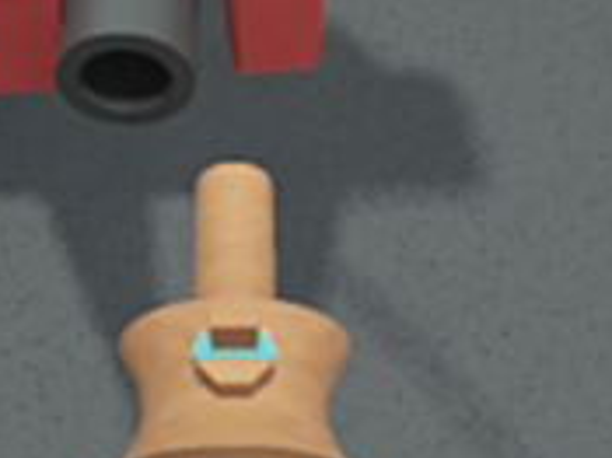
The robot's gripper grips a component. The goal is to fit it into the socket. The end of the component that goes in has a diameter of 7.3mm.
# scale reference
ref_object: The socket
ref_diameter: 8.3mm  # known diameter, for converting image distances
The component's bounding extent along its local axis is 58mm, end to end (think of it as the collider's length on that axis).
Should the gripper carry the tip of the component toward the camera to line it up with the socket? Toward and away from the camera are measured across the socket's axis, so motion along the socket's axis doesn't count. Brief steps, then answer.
Leading end at (234, 184), socket at (125, 81)
Gap along the axis ≈ 6.0 mm
Pushed straight in, it lands at (234, 135)
Its miss has a component of 49.5 px away from the camera
Scale that way ≈ 6.42 px/mm
Offset = 49.5 / 6.42 = 7.7 mm
So: Yes
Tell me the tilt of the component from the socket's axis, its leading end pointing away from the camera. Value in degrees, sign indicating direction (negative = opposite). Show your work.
If it were straight, the component would be seen about 55° from end-on
It's seen about 55° from end-on
Its rear end leans 55 - 55 = 0°
So: 0
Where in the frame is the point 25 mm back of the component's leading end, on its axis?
(234, 424)
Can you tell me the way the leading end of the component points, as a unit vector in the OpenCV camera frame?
[0.00, -0.71, 0.70]
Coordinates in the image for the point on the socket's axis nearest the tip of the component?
(120, 131)
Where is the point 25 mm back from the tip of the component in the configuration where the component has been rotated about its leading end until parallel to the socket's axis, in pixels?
(234, 424)
